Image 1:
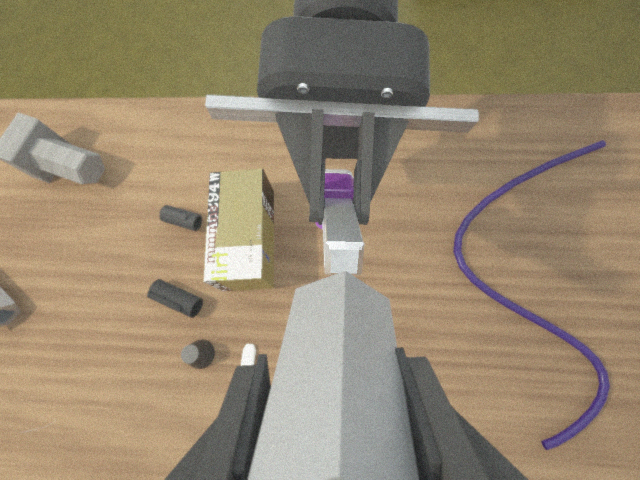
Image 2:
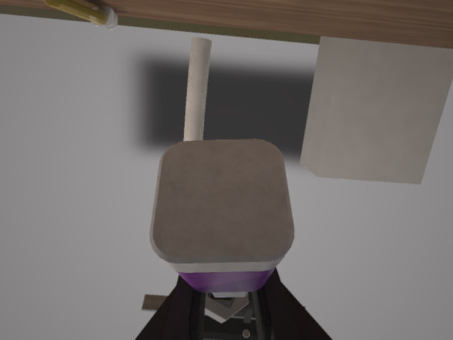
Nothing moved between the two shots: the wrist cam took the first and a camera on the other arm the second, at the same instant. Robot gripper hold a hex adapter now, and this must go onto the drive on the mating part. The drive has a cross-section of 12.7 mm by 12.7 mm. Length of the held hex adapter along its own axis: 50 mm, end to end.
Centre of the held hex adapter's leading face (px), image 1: (339, 315)
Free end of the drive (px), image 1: (344, 261)
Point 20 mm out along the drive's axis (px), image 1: (349, 296)
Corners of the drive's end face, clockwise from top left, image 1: (329, 247), (361, 247), (359, 275), (327, 275)
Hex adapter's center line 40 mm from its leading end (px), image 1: (332, 466)
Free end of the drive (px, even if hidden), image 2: (229, 280)
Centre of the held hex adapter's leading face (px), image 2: (224, 289)
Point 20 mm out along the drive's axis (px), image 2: (230, 287)
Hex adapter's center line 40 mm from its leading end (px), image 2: (220, 297)
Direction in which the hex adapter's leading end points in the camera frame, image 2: [0.06, -0.52, -0.85]
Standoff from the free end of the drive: 28.6 mm
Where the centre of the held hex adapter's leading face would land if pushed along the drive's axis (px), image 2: (221, 280)
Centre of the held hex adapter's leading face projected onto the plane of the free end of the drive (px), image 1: (334, 261)
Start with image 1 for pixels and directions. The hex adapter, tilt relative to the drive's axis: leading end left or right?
Right
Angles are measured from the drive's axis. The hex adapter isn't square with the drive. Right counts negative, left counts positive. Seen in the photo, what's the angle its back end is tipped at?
5°
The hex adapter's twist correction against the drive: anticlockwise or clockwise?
The twist correction is clockwise.
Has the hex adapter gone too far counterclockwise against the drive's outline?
Yes
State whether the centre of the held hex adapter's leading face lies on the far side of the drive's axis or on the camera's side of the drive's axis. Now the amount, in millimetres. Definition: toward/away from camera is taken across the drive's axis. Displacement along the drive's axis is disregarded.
Camera's side, 0.5 mm
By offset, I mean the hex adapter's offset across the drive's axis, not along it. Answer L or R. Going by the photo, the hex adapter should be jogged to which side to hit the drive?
R
